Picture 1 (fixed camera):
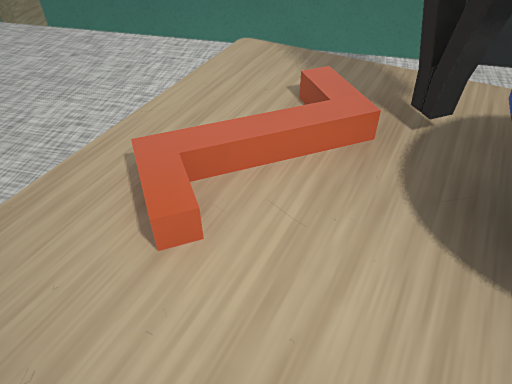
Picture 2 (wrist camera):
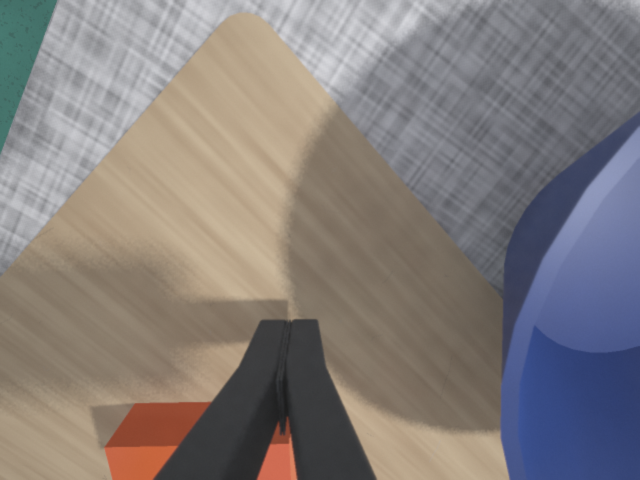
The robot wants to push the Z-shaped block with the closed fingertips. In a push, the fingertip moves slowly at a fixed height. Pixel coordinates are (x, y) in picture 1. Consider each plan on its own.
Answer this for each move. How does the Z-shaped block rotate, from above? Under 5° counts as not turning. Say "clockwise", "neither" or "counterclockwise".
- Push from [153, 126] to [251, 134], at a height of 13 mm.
counterclockwise
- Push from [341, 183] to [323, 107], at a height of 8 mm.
counterclockwise
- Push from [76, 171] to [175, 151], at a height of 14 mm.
neither
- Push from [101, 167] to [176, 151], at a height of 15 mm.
neither
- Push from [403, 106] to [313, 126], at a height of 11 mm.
neither
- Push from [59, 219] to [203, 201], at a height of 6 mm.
counterclockwise
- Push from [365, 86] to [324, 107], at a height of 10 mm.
neither
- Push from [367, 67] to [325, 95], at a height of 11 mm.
neither
